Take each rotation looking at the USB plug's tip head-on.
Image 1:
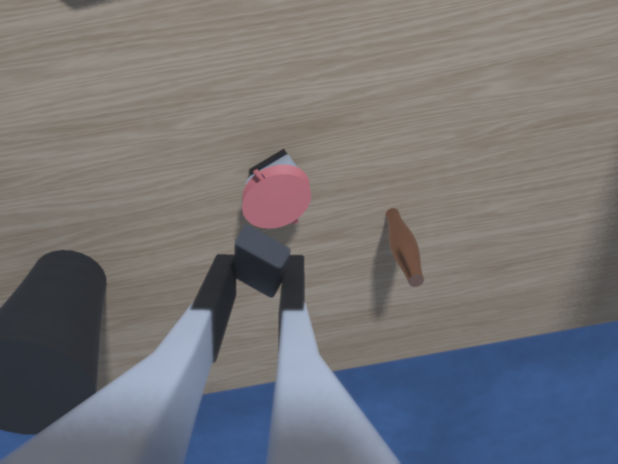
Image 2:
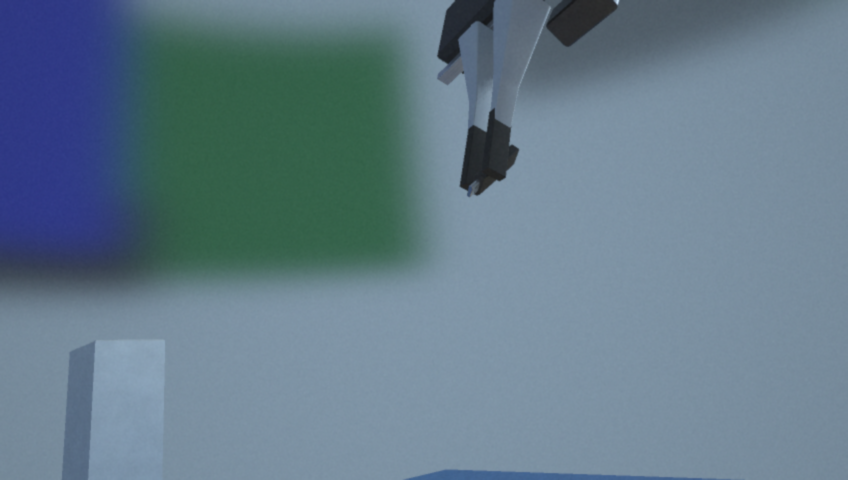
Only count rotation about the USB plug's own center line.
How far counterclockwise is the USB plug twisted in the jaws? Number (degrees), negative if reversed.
+28
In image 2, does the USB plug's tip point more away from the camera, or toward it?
Toward
